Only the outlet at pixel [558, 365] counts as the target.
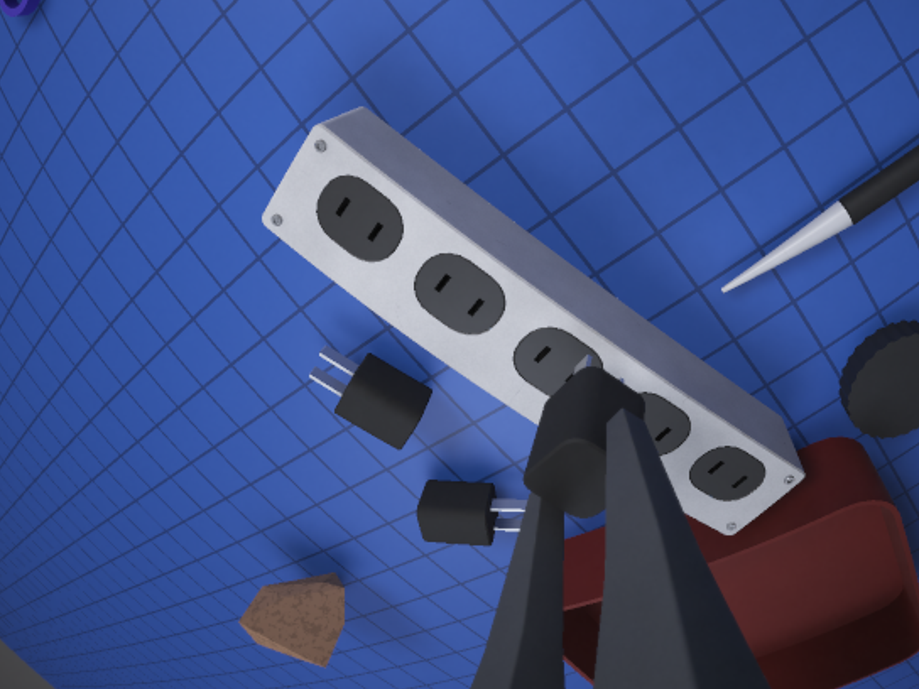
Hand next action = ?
Tilt the held charger's rear end 5.5 degrees right and 4.2 degrees towards the camera, pivoting on its leading end. Shift the held charger 13.2 mm left and 4.0 mm away from the camera. Then guide it straight in.
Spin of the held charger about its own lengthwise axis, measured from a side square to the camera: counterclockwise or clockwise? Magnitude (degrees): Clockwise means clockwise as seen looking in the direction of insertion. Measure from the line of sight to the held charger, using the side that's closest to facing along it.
Clockwise, 30.8 degrees
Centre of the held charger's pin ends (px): (600, 372)
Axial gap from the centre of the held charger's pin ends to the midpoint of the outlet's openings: 9.0 mm
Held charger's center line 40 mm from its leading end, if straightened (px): (599, 457)
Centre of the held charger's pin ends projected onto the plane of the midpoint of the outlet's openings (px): (600, 357)
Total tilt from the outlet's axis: 6.9 degrees
